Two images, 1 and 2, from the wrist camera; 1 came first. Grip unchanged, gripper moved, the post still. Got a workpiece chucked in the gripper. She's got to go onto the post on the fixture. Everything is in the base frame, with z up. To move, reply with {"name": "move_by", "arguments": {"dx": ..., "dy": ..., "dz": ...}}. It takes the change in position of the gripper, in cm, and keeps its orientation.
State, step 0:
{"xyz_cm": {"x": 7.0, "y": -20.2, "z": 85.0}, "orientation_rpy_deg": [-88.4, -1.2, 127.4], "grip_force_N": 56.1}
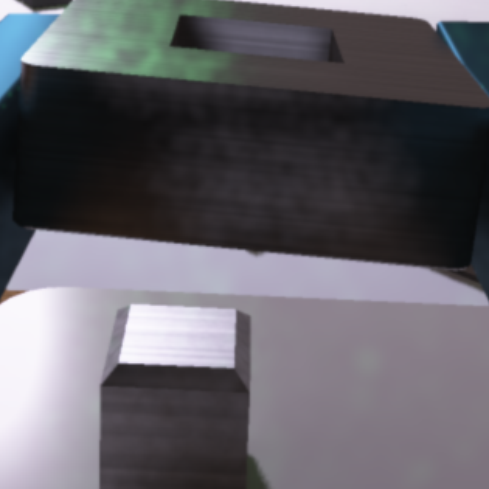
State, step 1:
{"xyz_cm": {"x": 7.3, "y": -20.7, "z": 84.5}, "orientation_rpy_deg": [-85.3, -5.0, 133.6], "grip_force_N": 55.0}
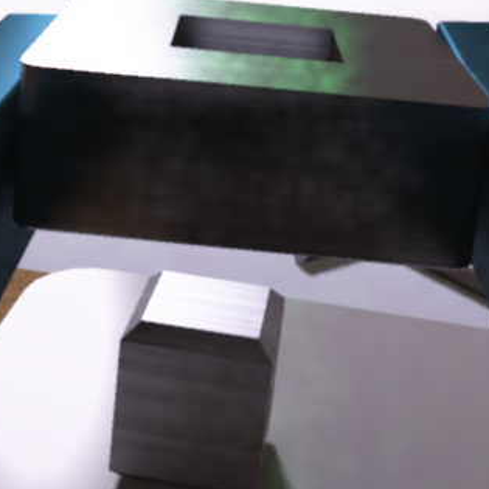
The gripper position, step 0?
{"x": 7.0, "y": -20.2, "z": 85.0}
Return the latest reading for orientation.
[-85.3, -5.0, 133.6]
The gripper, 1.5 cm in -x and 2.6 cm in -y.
{"name": "move_by", "arguments": {"dx": -1.5, "dy": -2.6, "dz": 0.0}}
